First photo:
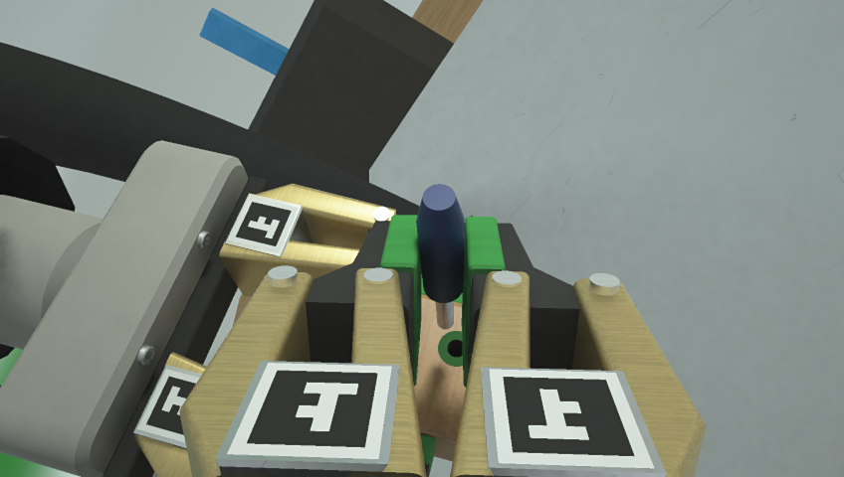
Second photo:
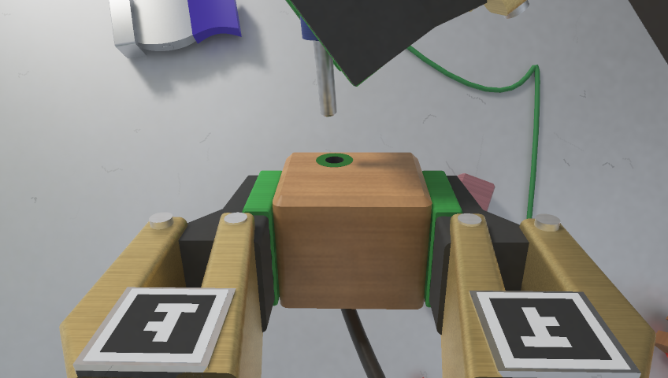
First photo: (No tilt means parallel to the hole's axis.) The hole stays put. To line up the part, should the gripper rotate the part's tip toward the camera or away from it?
Rotate the tip 4° away from the camera.

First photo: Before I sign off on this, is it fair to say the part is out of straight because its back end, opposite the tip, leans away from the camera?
Yes

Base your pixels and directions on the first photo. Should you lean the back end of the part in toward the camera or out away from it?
toward

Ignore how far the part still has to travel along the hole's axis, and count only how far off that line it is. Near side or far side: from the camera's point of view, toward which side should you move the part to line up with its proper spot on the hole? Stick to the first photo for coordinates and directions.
Near side

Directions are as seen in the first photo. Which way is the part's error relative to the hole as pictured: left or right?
Left

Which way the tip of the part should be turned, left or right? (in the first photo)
It should be turned to the left.

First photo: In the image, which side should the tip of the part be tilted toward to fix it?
Left

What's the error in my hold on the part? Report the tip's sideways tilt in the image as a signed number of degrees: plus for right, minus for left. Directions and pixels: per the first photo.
2°
